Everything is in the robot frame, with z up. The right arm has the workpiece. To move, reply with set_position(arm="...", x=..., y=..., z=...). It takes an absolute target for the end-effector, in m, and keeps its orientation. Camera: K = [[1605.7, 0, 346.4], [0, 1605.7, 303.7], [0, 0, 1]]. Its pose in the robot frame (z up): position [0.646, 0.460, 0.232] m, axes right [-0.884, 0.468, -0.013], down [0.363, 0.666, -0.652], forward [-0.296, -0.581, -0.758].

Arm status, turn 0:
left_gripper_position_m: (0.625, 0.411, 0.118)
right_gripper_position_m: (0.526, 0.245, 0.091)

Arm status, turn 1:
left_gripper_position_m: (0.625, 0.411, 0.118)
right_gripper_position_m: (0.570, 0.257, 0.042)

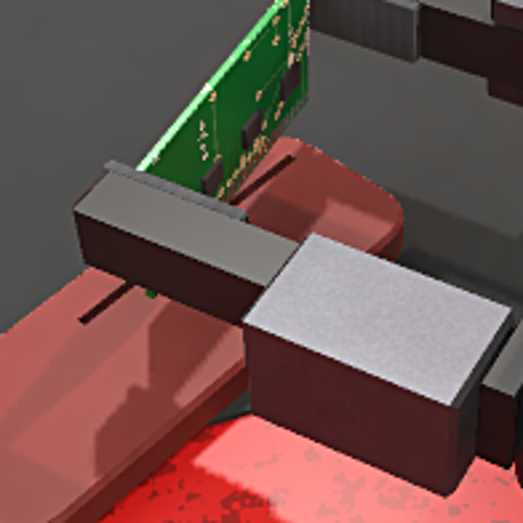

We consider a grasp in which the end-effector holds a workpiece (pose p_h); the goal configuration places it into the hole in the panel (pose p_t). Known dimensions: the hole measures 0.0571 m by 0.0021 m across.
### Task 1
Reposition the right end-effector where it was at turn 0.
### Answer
set_position(arm="right", x=0.526, y=0.245, z=0.091)
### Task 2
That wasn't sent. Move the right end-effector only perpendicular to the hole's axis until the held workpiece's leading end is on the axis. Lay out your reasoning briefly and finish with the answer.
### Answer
Now at (0.570, 0.257, 0.042)
Move by (0.009, 0.000, 0.000)
x: 0.570 + 0.009 = 0.579
y: 0.257 + 0.000 = 0.257
z: 0.042 + 0.000 = 0.042
Answer: set_position(arm="right", x=0.579, y=0.257, z=0.042)
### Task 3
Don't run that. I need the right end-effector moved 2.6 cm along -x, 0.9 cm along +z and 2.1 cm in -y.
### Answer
set_position(arm="right", x=0.544, y=0.236, z=0.051)
